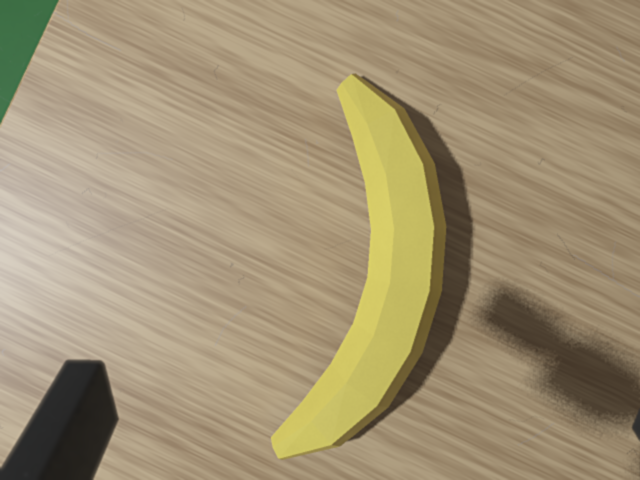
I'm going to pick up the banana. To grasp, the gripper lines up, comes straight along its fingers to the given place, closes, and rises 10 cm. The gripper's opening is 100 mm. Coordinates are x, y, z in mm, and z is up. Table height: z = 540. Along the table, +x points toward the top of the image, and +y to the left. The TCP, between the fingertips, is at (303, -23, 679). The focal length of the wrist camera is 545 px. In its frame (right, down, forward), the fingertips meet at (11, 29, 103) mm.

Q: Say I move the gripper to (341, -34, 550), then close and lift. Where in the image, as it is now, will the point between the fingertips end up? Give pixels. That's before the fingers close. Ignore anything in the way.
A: (371, 216)

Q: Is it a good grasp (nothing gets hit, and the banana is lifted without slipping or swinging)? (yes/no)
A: yes
